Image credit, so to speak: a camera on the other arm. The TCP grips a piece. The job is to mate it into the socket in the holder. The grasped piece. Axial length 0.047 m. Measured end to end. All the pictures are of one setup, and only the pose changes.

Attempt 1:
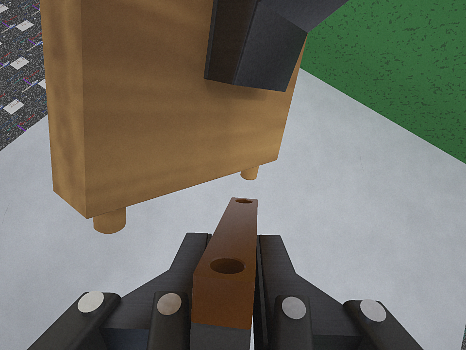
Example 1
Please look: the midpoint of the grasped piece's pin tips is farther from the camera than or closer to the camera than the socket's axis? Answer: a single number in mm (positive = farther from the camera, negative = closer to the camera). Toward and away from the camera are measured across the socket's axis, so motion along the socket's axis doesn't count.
1.7

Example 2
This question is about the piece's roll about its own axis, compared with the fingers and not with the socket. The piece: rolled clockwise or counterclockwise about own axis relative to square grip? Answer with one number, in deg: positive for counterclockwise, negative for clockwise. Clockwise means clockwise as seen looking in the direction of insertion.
0

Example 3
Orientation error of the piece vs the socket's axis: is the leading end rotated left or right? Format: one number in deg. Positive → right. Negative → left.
-6

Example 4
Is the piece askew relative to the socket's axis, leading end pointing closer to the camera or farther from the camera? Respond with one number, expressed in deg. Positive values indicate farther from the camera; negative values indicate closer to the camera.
13

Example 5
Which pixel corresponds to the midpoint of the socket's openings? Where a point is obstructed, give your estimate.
(238, 221)

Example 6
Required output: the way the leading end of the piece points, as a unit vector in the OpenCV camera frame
[-0.17, 0.92, 0.35]

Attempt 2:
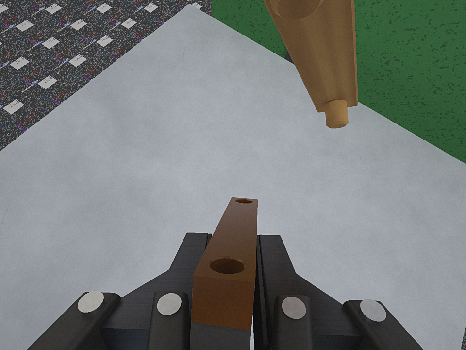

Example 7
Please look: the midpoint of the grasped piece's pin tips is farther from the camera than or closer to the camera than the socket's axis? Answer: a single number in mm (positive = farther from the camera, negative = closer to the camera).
-13.6

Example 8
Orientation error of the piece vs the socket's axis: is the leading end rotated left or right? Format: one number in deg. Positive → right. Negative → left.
8

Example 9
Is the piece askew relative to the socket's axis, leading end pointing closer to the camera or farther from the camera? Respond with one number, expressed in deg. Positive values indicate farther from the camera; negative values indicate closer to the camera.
-13

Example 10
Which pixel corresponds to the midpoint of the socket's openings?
(238, 221)

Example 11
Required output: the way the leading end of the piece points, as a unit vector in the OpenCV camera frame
[0.04, 0.99, -0.12]

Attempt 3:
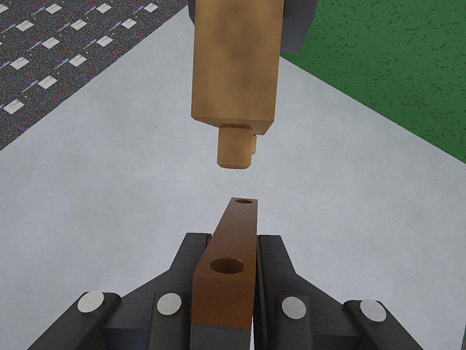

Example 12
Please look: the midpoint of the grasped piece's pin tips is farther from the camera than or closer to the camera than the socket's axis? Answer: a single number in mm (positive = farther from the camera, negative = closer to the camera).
0.0

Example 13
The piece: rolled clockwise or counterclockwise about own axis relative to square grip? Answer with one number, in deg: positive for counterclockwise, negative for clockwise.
0

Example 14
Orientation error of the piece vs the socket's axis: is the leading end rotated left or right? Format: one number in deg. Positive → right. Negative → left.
0

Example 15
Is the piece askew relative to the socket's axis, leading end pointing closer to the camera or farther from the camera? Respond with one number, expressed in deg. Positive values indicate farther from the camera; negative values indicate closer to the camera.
0

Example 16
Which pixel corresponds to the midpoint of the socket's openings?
(238, 221)

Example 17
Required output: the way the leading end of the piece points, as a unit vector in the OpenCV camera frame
[-0.06, 0.99, 0.13]

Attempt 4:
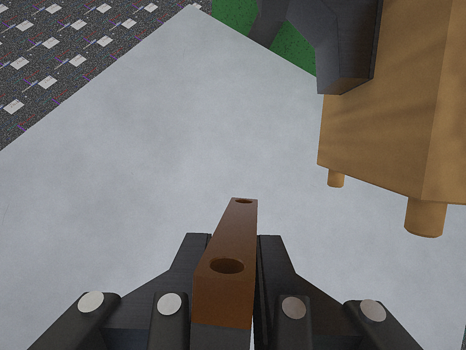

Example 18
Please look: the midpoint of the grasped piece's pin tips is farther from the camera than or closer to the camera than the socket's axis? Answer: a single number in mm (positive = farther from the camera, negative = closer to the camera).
11.0

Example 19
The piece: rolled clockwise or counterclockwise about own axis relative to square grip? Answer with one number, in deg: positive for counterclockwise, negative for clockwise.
0

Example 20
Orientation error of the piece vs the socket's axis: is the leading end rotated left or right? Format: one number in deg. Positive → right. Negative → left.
0

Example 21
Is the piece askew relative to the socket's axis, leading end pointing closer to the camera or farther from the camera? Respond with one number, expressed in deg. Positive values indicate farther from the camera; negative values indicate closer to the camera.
0

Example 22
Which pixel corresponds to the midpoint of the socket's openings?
(238, 221)

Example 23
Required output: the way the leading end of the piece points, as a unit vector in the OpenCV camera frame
[-0.06, 0.99, 0.13]

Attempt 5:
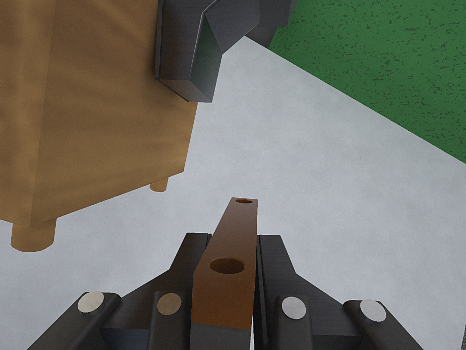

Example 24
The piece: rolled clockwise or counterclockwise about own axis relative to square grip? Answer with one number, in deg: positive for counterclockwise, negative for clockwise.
0

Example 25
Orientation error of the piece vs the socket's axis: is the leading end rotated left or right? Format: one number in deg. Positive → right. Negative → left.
-9

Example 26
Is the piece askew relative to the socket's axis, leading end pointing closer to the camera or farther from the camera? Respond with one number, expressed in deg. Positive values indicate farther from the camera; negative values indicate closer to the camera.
3

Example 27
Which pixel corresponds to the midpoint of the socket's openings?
(238, 221)

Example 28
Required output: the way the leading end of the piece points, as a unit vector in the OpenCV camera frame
[-0.23, 0.96, 0.16]

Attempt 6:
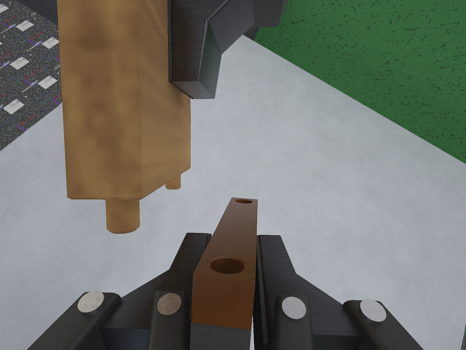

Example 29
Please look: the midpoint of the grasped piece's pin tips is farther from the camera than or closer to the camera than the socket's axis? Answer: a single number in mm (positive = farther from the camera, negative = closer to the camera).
5.7

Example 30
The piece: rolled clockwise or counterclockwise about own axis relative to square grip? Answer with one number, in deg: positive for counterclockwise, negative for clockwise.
8

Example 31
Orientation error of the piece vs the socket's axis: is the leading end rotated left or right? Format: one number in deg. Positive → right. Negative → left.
3

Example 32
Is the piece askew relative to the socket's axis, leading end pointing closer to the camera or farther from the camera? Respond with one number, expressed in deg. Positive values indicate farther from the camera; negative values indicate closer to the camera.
-2

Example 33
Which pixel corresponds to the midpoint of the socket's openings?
(238, 221)

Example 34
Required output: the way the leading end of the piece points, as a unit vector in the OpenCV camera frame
[-0.01, 0.99, 0.10]

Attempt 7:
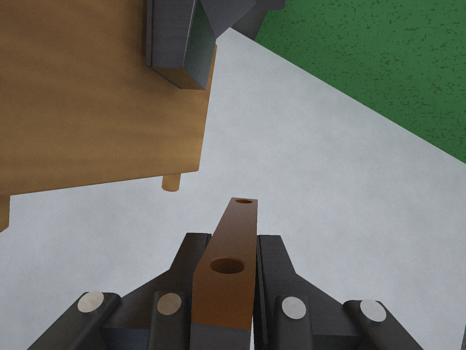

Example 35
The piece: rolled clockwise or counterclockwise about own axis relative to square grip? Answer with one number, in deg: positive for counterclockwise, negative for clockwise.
-16

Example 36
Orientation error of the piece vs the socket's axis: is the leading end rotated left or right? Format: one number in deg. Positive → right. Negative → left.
-6

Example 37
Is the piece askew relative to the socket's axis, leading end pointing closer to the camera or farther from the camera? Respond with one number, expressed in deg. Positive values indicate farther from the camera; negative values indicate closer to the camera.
2

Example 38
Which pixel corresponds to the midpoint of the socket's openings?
(238, 221)

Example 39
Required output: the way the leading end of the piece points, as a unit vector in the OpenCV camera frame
[-0.17, 0.98, 0.15]

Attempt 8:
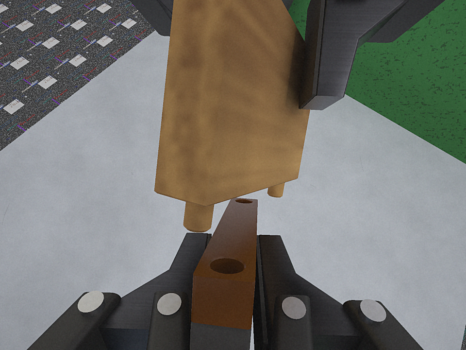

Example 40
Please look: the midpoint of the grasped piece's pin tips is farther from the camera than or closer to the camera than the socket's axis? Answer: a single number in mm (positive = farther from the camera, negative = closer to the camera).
5.2

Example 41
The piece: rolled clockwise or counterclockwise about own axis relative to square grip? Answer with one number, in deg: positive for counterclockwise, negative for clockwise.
-22

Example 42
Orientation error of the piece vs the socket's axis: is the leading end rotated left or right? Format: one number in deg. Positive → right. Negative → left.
-4

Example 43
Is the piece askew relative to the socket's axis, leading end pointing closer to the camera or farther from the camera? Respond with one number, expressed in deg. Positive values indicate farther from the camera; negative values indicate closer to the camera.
0

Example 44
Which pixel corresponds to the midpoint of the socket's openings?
(238, 221)

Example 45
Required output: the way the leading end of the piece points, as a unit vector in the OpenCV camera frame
[-0.14, 0.98, 0.14]
